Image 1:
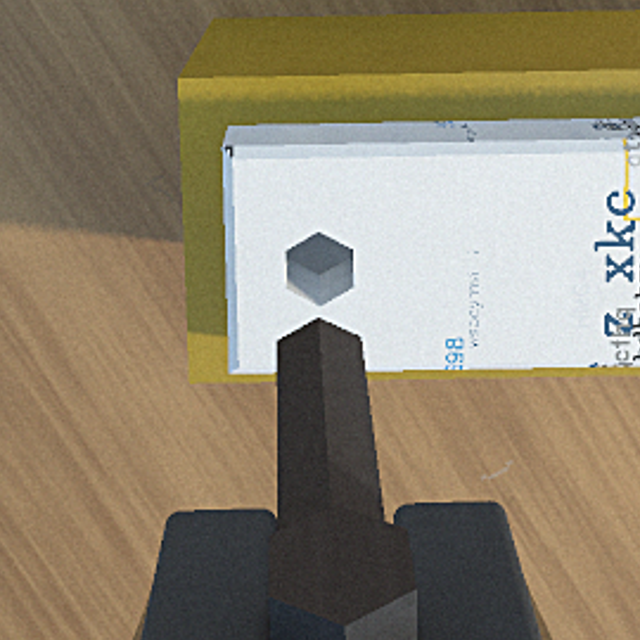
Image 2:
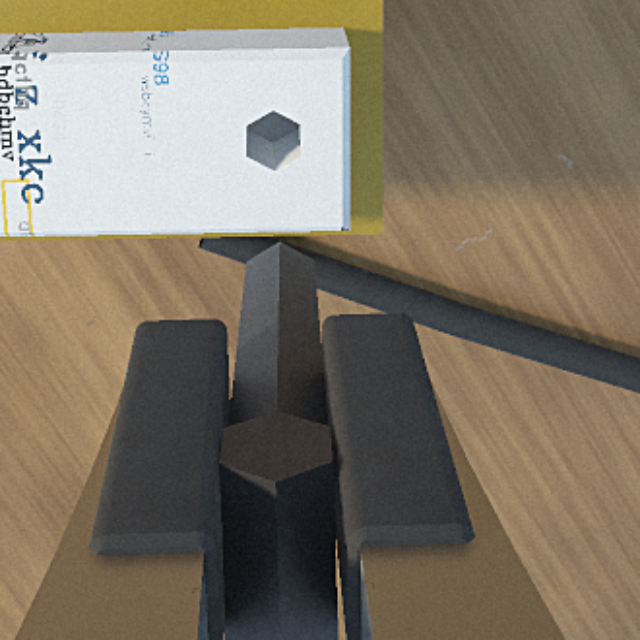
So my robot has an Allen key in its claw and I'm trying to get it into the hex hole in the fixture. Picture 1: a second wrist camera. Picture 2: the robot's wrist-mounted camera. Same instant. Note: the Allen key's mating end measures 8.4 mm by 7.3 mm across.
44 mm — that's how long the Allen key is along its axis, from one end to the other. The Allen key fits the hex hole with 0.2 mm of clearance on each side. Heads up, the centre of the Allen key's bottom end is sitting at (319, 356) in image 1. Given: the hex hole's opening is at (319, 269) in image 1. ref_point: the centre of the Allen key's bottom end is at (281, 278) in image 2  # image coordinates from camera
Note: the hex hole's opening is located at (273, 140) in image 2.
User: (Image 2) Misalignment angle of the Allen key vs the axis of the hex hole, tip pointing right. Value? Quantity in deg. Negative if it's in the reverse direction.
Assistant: 1
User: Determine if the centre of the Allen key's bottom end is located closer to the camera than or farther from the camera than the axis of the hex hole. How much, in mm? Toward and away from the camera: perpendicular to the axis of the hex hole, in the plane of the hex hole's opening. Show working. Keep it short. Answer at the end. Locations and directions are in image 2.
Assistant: Image 2: tip at (281, 278), hex hole at (273, 140)
Image 1: tip at (319, 356), hex hole at (319, 269)
Let g be the gap along the axis, d the offset away from image 2's camera, and s the offset to the right in image 2
s ≈ 0.0 mm
In image 2 it looks 14.5 mm out along the axis: 0.38 g + 0.93 d = 14.5
In image 1 it looks 7.4 mm out along the axis: 0.35 g - 0.94 d + 0.03 s = 7.4
Solving: g = 30.0 mm, d = 3.3 mm
Answer: farther, 3.3 mm
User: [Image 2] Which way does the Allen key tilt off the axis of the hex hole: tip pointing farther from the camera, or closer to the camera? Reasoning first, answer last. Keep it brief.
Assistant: If it were straight, the Allen key would be seen about 30° from end-on
It's seen about 21° from end-on
Its rear end leans 30 - 21 = 9° closer to the camera, so its tip points farther from the camera
Answer: farther
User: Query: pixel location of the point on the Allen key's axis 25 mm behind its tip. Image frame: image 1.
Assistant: (333, 570)
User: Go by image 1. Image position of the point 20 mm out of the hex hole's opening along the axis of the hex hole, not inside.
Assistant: (320, 343)
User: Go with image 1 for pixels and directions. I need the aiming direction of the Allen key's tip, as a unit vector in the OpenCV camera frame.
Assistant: [-0.03, -0.30, 0.95]
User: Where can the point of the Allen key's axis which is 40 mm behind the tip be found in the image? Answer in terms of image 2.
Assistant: (278, 510)
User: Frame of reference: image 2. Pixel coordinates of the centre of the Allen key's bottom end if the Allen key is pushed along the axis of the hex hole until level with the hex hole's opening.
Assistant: (275, 163)
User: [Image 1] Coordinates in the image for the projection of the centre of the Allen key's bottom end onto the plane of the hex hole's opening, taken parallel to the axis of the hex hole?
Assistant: (317, 241)
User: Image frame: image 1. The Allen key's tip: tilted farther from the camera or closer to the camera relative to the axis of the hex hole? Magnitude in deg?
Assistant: closer, 9°
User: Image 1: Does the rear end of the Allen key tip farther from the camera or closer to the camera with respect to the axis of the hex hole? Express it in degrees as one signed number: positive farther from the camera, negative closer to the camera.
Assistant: 9
